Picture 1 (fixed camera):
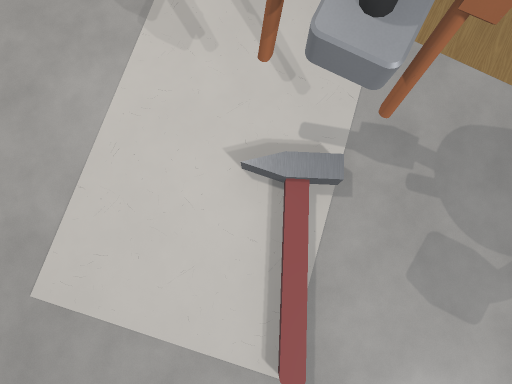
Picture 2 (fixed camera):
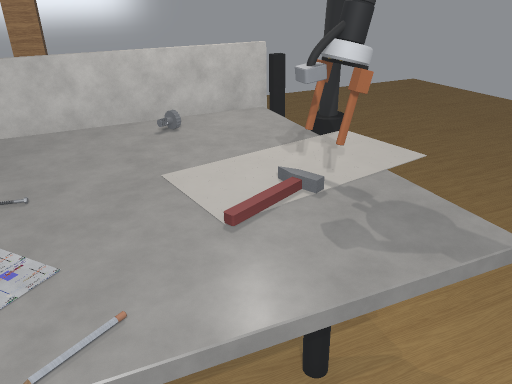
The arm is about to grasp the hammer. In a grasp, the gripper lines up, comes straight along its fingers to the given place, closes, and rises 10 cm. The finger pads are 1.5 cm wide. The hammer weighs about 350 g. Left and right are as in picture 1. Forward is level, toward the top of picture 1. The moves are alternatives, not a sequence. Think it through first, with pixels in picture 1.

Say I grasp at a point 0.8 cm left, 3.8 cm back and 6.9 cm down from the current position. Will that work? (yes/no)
Open fingertips: (259, 138) and (346, 180)
Their height above the table: 1.0 cm
Way in: clear.
The fingers overlap it by 1.6 cm from their tips.
They meet a corner or a slope.
That's too steep for friction to hold.
Answer: no

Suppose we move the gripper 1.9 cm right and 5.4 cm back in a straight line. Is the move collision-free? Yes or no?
Path of the gripper's tip: (324, 83) to (352, 152)
Height above the table: 7.9 cm to 7.9 cm
Nothing is in the way.
Answer: Yes
